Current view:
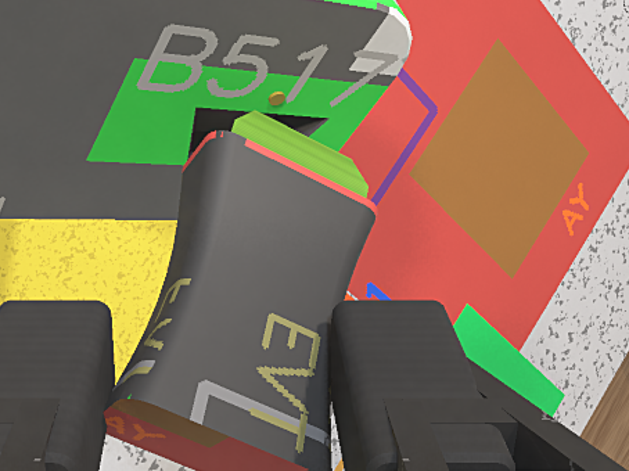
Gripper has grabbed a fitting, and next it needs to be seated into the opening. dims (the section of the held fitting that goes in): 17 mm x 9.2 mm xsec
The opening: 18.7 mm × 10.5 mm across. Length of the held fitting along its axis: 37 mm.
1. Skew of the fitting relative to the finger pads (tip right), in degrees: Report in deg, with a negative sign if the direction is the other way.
14
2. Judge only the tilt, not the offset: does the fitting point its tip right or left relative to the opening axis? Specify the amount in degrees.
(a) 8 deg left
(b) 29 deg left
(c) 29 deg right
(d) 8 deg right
c
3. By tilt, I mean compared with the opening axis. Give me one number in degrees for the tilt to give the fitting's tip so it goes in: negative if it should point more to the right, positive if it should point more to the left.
+29°
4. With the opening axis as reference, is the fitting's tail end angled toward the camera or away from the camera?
toward
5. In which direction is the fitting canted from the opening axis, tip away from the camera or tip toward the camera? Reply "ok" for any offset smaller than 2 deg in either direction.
away
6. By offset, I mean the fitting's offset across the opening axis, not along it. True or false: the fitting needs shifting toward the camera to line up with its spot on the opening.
False
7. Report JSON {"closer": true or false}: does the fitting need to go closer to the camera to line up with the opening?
{"closer": false}
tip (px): (289, 149)
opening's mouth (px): (246, 142)
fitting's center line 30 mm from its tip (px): (228, 386)
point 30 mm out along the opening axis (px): (331, 355)
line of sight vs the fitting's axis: 51 deg
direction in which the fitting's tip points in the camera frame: [0.24, -0.77, 0.59]
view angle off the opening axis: 55 deg
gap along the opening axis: 7.1 mm
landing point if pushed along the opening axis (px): (270, 105)
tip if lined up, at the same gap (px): (264, 186)
